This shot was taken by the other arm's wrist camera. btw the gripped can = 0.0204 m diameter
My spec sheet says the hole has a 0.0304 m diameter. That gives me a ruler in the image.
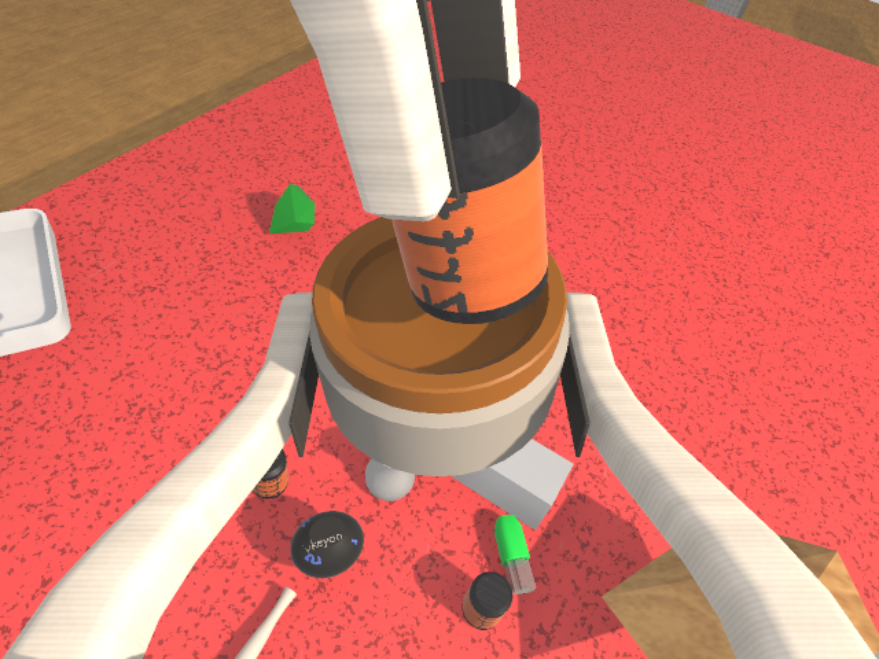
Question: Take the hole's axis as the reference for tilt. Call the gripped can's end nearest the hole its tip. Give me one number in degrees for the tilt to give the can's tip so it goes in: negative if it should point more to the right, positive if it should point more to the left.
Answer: +10°

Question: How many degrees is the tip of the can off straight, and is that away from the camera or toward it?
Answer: 6°, toward the camera

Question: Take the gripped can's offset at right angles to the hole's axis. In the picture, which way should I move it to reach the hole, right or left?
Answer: left

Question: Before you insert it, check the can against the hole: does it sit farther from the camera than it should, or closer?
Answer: Closer
